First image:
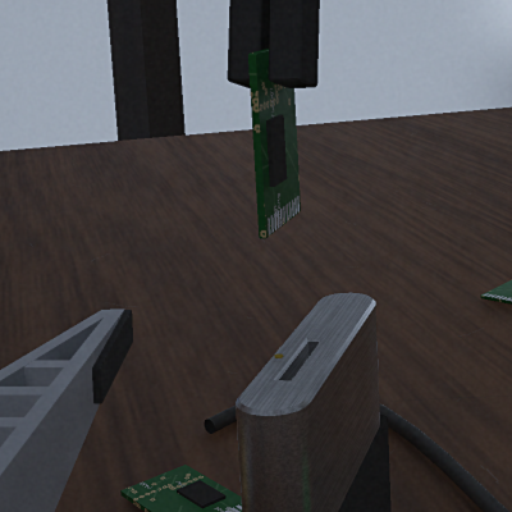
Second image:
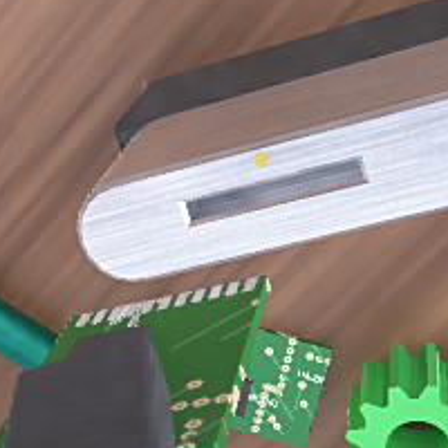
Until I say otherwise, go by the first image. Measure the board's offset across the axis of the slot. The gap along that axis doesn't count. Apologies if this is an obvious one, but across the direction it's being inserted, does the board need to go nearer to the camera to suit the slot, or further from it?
further
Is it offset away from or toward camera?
Toward
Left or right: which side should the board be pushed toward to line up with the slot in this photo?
right
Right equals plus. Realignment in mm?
2.5 mm
